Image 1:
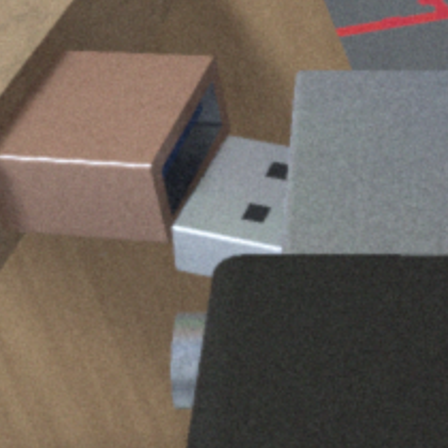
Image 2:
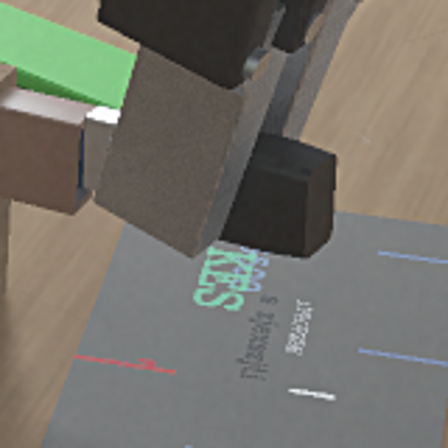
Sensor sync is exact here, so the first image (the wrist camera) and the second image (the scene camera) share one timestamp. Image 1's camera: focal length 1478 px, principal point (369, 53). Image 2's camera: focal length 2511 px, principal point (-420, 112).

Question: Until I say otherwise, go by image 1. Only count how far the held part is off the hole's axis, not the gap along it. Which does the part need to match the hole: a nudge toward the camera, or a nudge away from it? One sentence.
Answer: It needs a nudge away from the camera.
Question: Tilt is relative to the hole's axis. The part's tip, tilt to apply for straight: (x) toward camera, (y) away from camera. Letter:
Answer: y
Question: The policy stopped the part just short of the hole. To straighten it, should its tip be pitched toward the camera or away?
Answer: Its tip should be pitched away from the camera.
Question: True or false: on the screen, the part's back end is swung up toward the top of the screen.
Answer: False
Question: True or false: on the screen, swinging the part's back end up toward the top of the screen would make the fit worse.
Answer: False
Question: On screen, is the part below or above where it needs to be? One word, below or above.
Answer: below
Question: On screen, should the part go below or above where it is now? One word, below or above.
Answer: above
